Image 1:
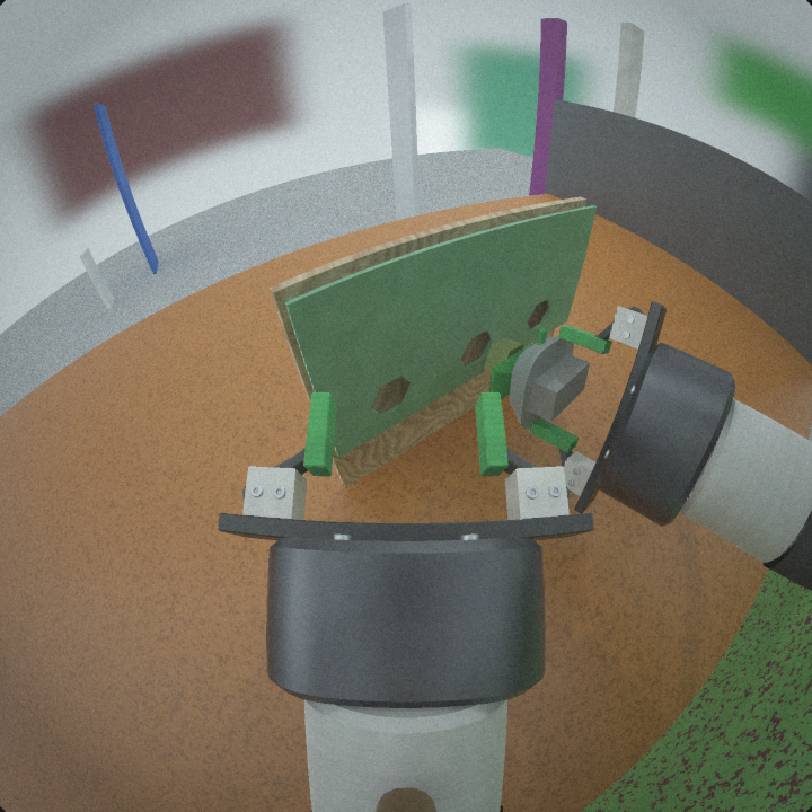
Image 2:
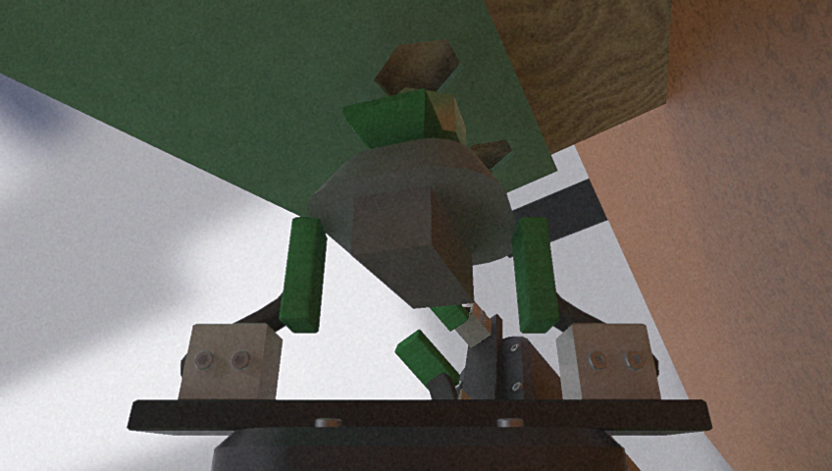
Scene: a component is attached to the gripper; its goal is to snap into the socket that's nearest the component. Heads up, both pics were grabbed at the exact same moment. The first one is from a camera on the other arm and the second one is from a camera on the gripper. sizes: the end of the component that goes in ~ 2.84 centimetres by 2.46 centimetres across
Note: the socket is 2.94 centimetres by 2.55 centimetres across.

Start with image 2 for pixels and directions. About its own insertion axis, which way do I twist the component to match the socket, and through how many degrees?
Counterclockwise, through 8 degrees.
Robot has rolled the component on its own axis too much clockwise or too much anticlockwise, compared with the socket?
clockwise
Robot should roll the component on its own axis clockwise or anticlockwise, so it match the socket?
anticlockwise
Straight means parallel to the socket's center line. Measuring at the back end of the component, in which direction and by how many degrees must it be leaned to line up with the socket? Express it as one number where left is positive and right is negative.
-13°
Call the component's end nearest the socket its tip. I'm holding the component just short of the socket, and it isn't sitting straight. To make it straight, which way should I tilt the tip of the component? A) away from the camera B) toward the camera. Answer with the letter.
B
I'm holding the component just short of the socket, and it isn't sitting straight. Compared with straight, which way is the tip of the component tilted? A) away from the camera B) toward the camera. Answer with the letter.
A
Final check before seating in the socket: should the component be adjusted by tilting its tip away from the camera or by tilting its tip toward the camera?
It should be adjusted by tilting its tip 4° toward the camera.
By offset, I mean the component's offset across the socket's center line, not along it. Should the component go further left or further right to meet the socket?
right
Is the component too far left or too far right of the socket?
left
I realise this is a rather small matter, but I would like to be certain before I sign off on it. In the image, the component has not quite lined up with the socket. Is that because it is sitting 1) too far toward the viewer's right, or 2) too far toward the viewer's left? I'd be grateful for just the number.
2
